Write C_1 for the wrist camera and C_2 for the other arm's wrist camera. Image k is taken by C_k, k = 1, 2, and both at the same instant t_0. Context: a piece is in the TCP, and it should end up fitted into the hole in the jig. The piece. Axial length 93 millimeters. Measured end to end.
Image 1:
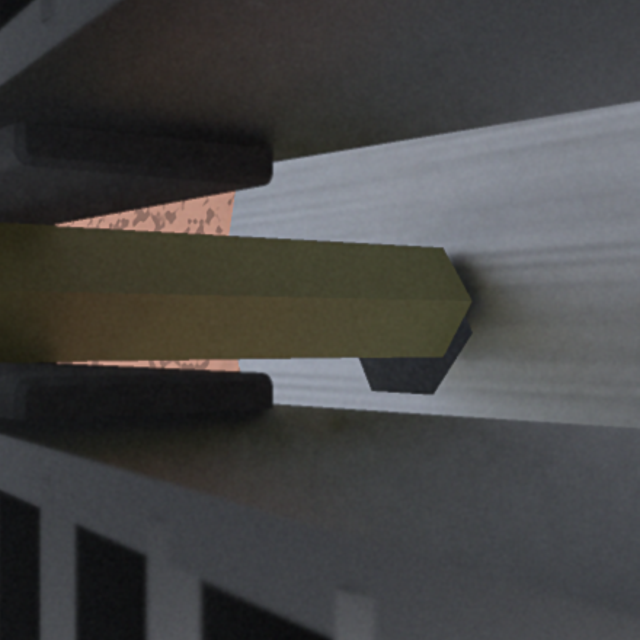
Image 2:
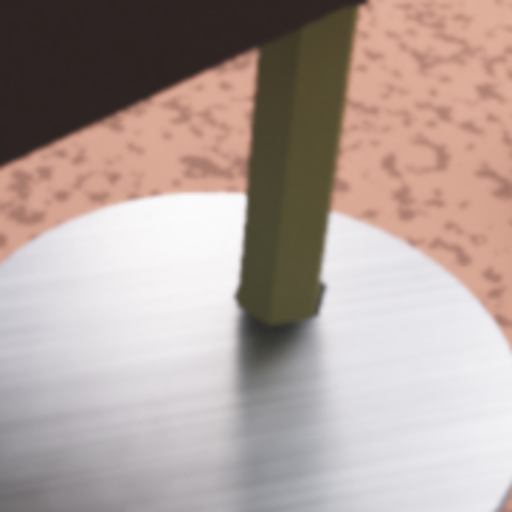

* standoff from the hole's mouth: 1.1 mm
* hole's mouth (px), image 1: (406, 332)
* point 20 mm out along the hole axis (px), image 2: (294, 187)
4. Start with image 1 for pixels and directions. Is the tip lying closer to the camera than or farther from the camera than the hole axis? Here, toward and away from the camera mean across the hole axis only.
closer
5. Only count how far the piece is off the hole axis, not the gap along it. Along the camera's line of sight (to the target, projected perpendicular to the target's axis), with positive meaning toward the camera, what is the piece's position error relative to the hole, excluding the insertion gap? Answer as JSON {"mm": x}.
{"mm": 1.0}
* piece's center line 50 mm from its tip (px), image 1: (39, 295)
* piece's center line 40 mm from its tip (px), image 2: (306, 50)
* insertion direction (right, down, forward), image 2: [-0.02, 0.69, 0.72]
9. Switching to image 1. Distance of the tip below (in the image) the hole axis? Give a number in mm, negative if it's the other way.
-3.5
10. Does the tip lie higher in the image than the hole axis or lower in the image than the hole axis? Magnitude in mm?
higher, 3.5 mm
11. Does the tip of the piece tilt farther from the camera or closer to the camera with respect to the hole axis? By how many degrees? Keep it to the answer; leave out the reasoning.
closer, 0.6 deg
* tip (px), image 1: (415, 302)
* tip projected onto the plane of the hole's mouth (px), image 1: (421, 304)
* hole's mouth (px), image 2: (280, 291)
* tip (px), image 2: (277, 301)
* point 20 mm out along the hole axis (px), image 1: (283, 308)
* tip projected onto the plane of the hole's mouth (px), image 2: (277, 306)
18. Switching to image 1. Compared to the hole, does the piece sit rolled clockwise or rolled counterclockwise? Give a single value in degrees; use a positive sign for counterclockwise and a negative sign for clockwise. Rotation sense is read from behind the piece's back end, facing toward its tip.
0.0
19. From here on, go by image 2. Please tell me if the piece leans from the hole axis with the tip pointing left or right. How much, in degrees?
right, 1.1 deg
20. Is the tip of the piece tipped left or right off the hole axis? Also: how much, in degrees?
right, 1.1 deg
